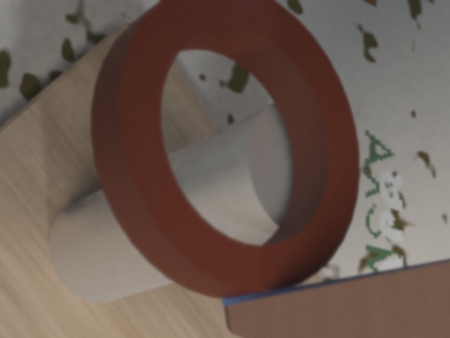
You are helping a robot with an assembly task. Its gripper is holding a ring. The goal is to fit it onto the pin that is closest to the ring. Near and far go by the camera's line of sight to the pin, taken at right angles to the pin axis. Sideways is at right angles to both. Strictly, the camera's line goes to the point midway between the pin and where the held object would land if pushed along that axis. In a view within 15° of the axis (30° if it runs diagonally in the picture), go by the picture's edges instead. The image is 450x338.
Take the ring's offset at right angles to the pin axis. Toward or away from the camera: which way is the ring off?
Toward the camera
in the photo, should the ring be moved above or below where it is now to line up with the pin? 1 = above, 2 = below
2
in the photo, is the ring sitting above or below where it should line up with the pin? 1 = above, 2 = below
1
